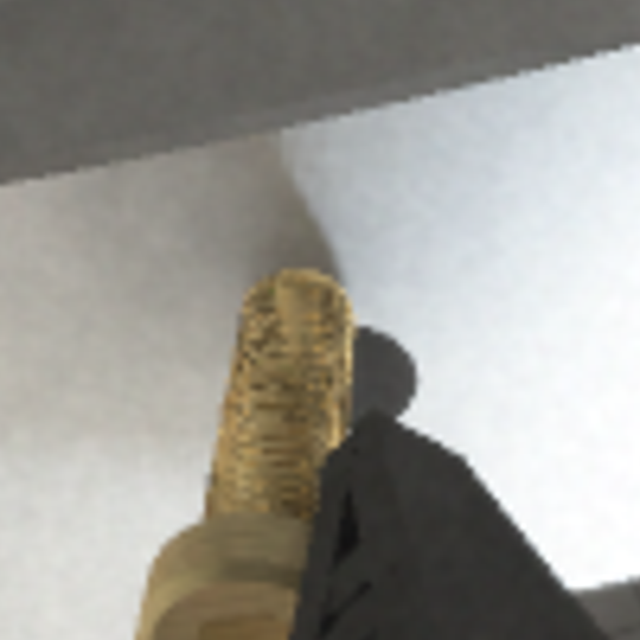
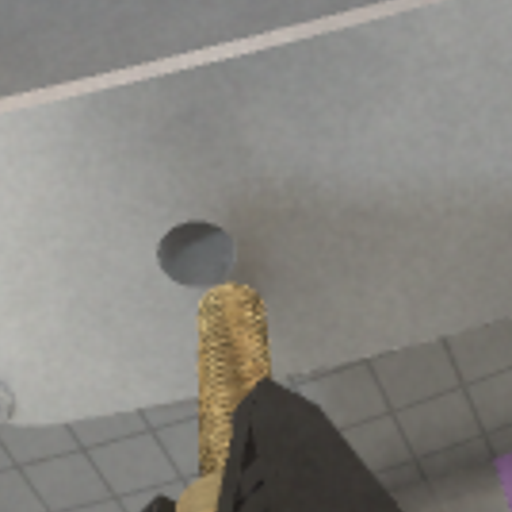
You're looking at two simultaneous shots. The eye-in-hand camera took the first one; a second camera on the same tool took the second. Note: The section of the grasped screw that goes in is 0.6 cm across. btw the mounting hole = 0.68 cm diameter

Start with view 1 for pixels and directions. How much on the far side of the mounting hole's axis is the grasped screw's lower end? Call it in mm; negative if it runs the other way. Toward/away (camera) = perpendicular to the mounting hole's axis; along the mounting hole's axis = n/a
-4.5
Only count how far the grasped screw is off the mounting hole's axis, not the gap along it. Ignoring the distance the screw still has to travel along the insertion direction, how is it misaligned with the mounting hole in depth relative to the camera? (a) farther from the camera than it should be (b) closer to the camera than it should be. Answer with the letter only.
b
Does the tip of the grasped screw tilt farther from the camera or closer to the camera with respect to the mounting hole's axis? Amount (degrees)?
0.0 deg
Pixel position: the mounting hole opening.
(354, 379)
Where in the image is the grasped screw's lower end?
(298, 315)
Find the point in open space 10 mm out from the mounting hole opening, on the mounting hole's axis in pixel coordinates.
(346, 481)
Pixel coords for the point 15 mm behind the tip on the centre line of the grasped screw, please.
(277, 472)
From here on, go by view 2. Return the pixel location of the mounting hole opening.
(197, 254)
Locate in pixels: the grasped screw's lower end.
(231, 309)
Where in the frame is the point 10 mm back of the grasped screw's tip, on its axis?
(235, 381)
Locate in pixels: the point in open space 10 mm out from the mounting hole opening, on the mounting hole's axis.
(197, 324)
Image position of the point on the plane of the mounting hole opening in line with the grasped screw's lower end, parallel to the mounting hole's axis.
(230, 299)
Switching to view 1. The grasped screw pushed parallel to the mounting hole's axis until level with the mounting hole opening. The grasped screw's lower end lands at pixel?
(299, 301)
